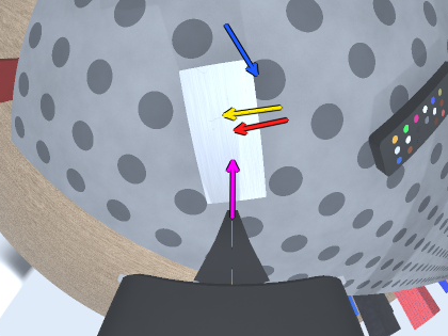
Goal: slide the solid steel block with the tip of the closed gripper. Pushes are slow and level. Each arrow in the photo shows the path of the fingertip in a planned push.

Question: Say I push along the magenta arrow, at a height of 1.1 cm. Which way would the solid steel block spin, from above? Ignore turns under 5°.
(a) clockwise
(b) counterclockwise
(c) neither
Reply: c
